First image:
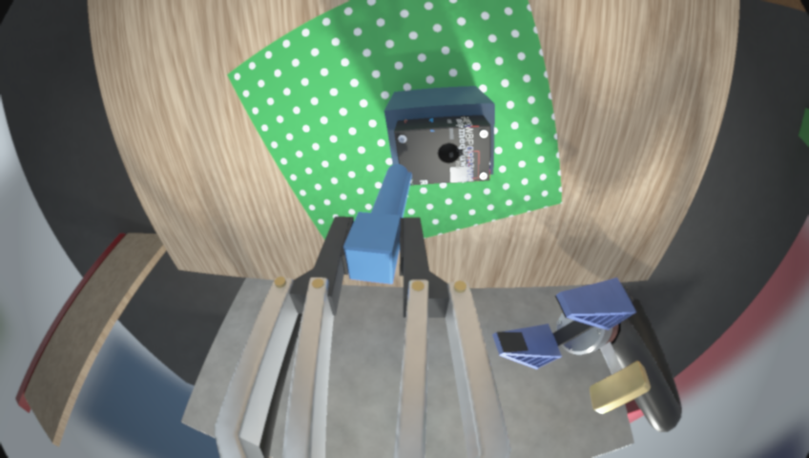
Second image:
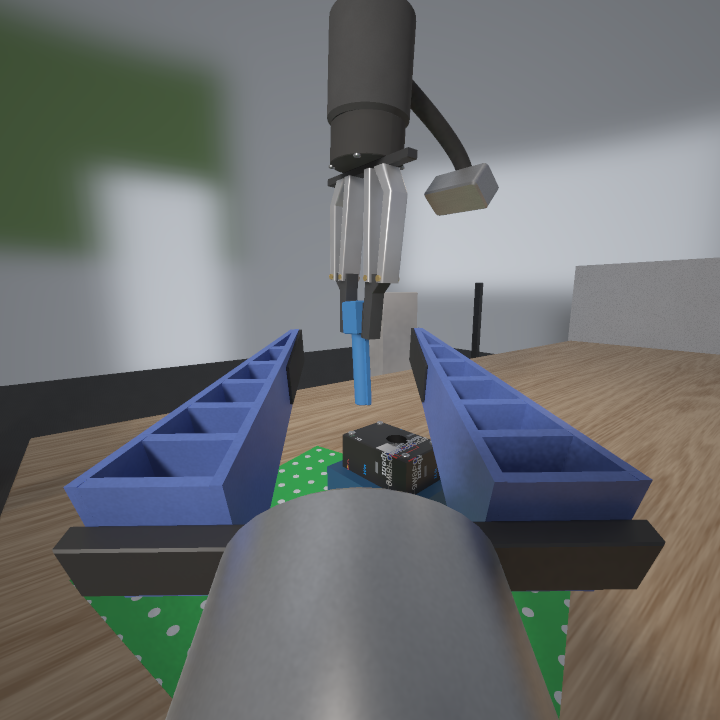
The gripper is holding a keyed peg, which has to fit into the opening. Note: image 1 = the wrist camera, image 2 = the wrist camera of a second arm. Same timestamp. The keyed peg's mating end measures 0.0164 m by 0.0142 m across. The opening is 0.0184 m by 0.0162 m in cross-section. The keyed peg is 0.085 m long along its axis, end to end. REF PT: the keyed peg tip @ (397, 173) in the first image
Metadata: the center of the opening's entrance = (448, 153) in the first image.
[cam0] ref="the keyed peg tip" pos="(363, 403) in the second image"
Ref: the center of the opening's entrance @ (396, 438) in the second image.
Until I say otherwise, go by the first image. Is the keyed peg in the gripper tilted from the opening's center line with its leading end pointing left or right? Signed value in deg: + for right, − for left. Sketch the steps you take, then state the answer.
Leading end at (397, 173)
50 mm back along its center line: (383, 217)
If it were straight, that would be at (389, 217)
The difference has a component of 6.3 px left
At about 1.94 px/mm, that's 6.3 / 1.94 = 3.2 mm
Its tail end leans asin(3.2 / 50) = 4° that way, so its leading end points right
Answer: 4

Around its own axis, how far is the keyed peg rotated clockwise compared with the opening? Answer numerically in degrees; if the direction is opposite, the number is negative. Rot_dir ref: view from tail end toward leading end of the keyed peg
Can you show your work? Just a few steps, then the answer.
Across its leading end, its midline runs from (386, 172) to (409, 174)
Matched to the opening, that would run from (386, 174) to (409, 172)
So it's rolled about 8° clockwise
Answer: 8

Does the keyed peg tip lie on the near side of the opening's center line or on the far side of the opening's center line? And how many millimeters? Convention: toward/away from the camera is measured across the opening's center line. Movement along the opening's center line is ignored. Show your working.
The first image: leading end at (397, 173), opening at (448, 153)
The second image: leading end at (363, 403), opening at (396, 438)
Let g be the gap along the axis, d the offset away from the first image's camera, and s the offset to the right in the first image
s ≈ -34.9 mm
In the first image it looks 6.3 mm out along the axis: 0.39 g + 0.9 d + 0.2 s = 6.3
In the second image it looks 27.9 mm out along the axis: 0.92 g - 0.27 d - 0.28 s = 27.9
Solving: g = 21.3 mm, d = 5.5 mm
Answer: 5.5 mm to the far side

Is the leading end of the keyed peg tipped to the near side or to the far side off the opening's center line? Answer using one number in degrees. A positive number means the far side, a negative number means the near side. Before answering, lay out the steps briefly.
If it were straight, the keyed peg would be seen about 27° from end-on
It's seen about 28° from end-on
Its tail end leans 28 - 27 = 1° to the far side, so its leading end points to the near side
Answer: -1
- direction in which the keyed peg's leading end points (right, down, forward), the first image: [0.12, -0.63, 0.77]
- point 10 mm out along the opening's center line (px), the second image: (396, 426)
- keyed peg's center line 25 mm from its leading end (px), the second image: (362, 374)
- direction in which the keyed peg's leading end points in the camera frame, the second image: [0.05, 0.99, 0.13]
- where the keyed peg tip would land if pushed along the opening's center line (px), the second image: (363, 427)
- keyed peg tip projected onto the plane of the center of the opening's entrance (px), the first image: (400, 160)

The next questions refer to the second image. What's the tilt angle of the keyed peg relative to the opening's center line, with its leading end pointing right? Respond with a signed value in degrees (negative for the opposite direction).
3

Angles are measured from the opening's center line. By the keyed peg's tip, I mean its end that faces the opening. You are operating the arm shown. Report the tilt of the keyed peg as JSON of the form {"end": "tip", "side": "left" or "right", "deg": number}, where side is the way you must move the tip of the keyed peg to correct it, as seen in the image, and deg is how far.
{"end": "tip", "side": "left", "deg": 3}
